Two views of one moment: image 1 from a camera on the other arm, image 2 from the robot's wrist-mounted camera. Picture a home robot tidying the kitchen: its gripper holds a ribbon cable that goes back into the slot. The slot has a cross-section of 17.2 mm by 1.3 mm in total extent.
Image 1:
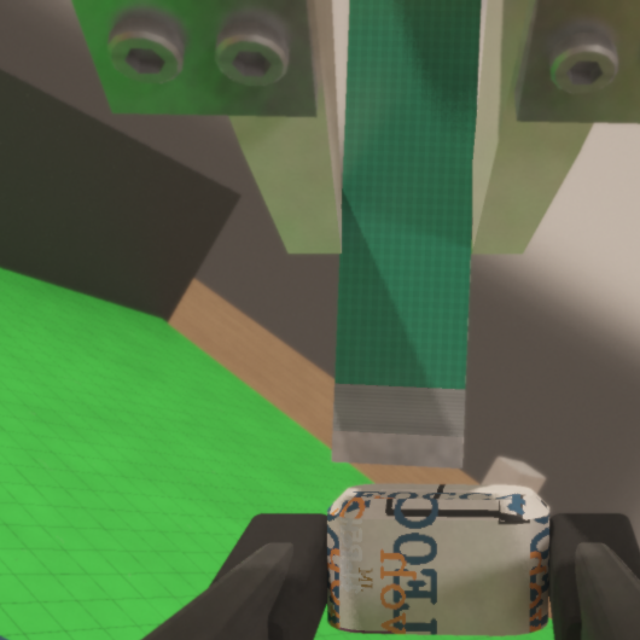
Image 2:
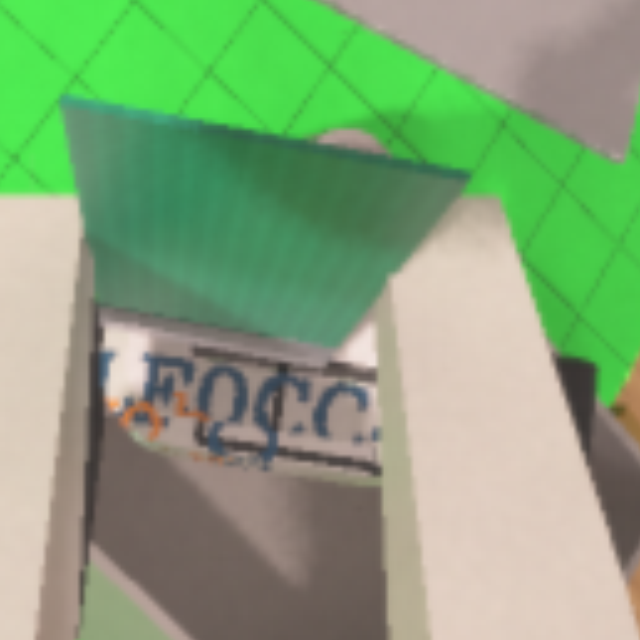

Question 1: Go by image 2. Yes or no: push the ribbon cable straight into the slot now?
No. Swing the ribbon cable's tail end 2 degrees left, pivoting on its leading end. Shift the ribbon cable 6.8 mm right and 1.2 mm down in the image. Then guide it straight in.

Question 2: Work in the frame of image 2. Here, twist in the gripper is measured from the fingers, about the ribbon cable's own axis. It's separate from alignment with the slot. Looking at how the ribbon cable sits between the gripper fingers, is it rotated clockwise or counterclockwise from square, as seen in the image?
Clockwise
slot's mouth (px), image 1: (450, 491)
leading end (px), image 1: (396, 464)
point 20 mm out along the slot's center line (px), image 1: (451, 333)
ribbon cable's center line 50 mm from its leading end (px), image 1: (412, 68)
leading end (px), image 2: (213, 342)
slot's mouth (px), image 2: (302, 363)
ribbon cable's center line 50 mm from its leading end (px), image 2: (251, 192)
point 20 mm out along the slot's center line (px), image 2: (317, 326)
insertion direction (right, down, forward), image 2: [-0.01, 0.20, 0.98]
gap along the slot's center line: 3.3 mm
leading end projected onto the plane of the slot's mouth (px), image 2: (213, 348)
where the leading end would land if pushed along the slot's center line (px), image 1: (396, 490)

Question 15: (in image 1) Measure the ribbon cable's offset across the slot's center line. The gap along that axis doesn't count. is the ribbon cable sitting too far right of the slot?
no

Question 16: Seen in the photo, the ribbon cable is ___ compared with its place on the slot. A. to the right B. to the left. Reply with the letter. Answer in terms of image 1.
B
